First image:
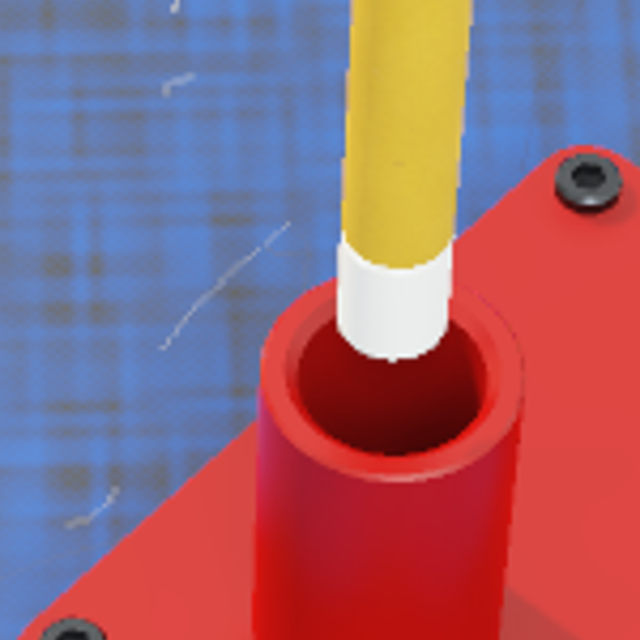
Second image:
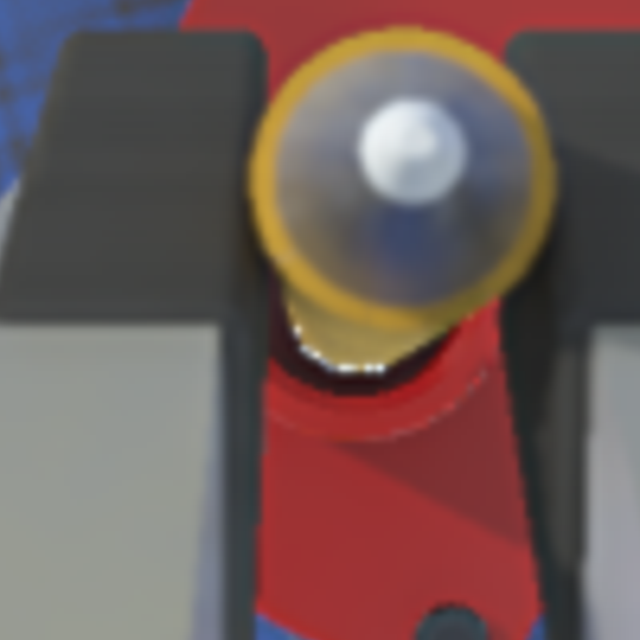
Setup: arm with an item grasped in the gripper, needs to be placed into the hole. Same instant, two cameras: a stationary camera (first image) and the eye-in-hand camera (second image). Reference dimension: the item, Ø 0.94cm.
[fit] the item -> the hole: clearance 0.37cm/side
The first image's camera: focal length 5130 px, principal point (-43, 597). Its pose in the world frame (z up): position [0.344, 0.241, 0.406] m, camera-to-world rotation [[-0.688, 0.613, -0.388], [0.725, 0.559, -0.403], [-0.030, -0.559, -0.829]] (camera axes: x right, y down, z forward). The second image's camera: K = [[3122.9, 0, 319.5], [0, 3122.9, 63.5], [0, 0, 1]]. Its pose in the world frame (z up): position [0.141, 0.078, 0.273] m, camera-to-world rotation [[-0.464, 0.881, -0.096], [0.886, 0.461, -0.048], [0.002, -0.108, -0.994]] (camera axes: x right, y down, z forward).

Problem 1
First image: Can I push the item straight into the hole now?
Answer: Yes. It's lined up and straight, so push it straight in.

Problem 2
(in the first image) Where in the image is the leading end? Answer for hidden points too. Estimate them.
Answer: (391, 322)

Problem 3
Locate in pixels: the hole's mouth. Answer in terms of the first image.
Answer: (392, 370)

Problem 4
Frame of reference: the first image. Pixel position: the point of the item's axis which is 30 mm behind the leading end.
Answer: (405, 98)

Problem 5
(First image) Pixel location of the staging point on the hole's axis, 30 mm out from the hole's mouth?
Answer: (407, 154)

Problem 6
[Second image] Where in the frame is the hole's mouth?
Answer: (356, 282)

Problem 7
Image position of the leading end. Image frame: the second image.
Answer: (357, 304)

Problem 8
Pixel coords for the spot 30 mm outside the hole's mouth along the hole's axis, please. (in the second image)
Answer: (362, 264)

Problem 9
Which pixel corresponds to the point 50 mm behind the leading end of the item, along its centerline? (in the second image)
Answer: (368, 274)

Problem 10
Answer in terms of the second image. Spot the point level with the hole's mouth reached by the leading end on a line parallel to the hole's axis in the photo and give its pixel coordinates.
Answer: (355, 308)

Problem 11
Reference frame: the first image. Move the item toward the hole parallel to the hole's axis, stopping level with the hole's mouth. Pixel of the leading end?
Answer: (387, 387)
